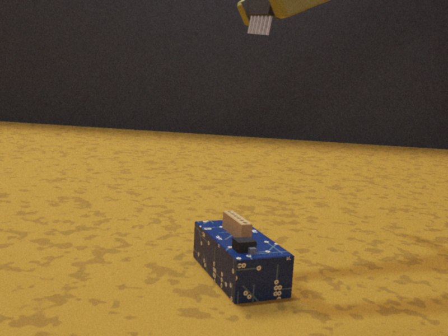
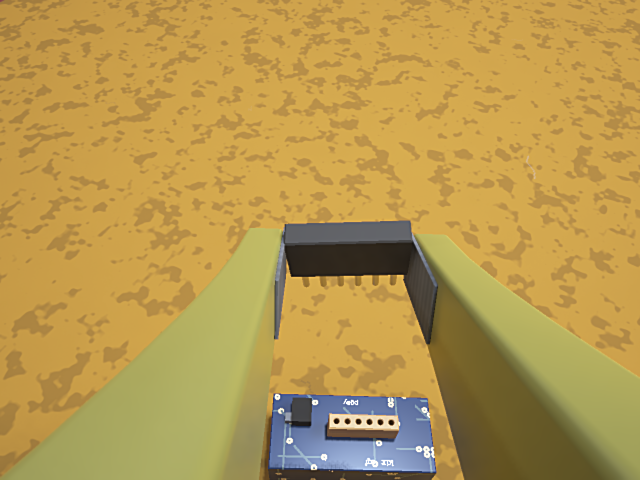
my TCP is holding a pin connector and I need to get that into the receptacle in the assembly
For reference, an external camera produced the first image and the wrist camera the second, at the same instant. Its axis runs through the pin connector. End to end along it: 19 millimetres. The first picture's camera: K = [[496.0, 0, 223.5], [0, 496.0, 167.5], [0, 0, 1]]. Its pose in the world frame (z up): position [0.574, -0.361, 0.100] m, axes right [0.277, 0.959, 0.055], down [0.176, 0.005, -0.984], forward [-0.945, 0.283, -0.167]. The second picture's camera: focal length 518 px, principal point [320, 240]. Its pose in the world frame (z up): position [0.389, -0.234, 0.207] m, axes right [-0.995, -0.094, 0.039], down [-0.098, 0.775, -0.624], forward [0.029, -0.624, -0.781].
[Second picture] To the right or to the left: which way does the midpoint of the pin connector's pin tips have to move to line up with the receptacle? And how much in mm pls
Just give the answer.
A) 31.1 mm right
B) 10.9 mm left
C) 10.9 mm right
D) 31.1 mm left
C
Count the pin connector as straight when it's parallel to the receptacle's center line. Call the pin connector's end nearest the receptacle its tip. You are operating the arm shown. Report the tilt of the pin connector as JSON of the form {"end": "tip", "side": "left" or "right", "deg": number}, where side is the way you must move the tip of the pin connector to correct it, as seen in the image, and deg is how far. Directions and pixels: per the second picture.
{"end": "tip", "side": "left", "deg": 4}
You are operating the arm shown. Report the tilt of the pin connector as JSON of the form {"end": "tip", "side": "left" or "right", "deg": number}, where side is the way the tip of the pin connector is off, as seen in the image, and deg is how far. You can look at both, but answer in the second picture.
{"end": "tip", "side": "right", "deg": 4}
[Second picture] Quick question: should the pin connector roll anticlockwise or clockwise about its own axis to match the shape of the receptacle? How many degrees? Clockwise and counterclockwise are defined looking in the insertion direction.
0°
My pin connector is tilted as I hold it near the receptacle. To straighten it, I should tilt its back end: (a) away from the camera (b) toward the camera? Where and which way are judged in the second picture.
a
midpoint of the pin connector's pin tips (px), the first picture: [257, 34]
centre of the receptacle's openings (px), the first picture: [237, 216]
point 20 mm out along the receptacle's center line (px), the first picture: [240, 172]
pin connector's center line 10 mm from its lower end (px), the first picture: [262, 8]
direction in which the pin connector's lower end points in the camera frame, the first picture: [-0.19, 0.96, 0.22]
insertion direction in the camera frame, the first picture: [-0.05, 0.98, 0.17]
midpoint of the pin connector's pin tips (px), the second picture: [349, 283]
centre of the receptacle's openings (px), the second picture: [363, 421]
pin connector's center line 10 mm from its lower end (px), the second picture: [348, 258]
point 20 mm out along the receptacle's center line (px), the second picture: [371, 397]
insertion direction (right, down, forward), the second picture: [-0.04, 0.62, 0.78]
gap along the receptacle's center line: 76.9 mm
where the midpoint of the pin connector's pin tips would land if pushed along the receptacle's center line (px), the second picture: [329, 417]
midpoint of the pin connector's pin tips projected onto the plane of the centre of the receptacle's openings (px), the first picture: [245, 224]
